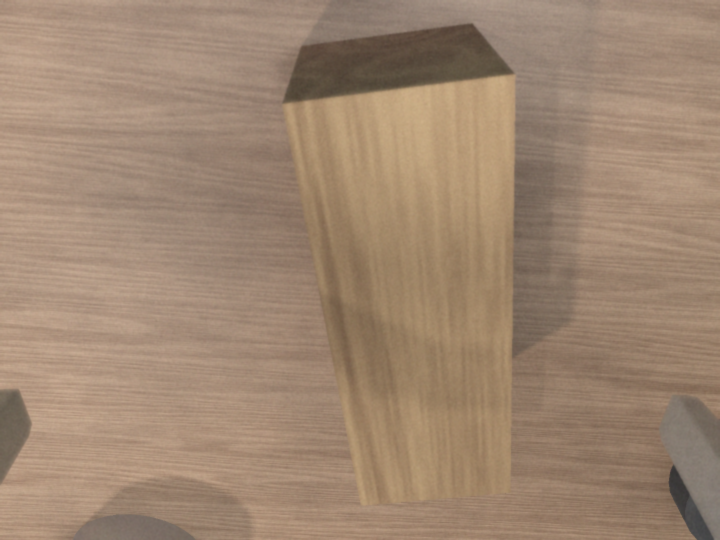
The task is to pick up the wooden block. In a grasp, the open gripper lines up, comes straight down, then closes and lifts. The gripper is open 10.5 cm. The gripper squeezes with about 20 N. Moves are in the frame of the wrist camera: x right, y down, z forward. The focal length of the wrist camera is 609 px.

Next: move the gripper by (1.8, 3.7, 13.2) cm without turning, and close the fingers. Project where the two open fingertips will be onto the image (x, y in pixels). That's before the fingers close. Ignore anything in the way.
(263, 426) and (538, 428)

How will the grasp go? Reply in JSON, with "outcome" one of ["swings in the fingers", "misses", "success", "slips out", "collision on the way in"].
{"outcome": "success"}

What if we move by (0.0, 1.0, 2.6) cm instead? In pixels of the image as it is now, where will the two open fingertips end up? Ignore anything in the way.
(95, 427) and (602, 431)

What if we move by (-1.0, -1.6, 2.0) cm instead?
(29, 301) and (563, 307)

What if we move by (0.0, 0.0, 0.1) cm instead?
(27, 406) and (663, 411)

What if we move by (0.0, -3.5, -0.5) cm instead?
(7, 184) and (681, 194)

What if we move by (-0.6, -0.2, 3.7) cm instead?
(91, 360) and (559, 364)

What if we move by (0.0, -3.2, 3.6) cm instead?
(114, 225) and (585, 231)
